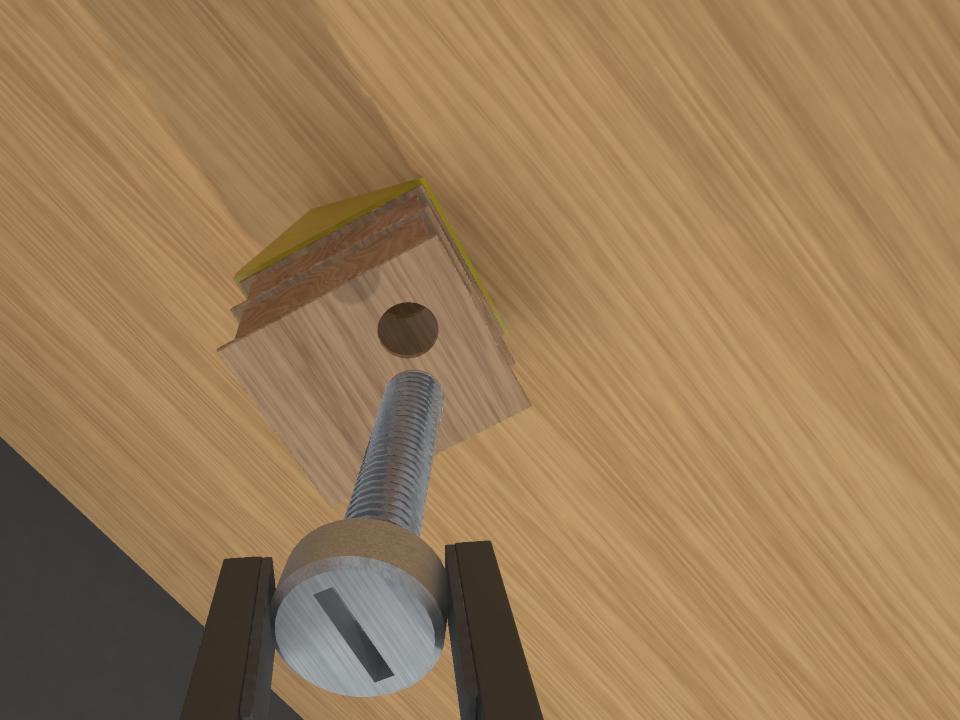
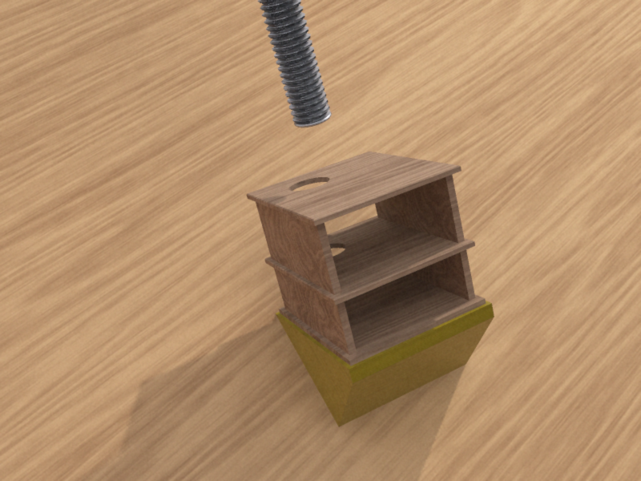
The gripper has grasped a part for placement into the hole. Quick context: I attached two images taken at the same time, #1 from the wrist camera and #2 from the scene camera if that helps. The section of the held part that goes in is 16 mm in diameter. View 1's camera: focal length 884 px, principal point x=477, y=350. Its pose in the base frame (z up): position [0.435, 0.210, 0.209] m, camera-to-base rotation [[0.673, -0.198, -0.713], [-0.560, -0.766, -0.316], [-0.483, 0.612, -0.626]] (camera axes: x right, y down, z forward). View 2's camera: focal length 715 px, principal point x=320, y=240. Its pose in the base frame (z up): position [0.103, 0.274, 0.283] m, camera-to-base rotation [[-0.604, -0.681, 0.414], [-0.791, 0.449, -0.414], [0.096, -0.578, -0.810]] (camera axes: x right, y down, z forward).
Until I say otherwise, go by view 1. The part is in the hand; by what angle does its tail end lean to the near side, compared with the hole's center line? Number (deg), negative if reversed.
2

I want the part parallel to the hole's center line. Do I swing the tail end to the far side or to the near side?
far side

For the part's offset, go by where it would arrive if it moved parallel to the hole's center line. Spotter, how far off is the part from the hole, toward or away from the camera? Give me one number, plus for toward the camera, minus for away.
-7.8 mm

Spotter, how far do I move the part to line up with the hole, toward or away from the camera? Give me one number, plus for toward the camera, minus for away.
+7.8 mm

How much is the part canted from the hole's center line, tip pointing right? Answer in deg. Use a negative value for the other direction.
10

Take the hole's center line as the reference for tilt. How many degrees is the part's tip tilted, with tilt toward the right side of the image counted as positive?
10°
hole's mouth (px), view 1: x=408, y=330
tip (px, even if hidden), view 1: x=415, y=395
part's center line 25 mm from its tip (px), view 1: x=403, y=442
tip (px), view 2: x=312, y=120
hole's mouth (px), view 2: x=309, y=183
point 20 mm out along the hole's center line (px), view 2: x=297, y=136
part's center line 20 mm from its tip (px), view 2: x=299, y=72
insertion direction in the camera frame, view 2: [0.24, 0.92, 0.31]
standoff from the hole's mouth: 25.0 mm
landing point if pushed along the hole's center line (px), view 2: x=327, y=179
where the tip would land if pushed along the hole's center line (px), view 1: x=409, y=355
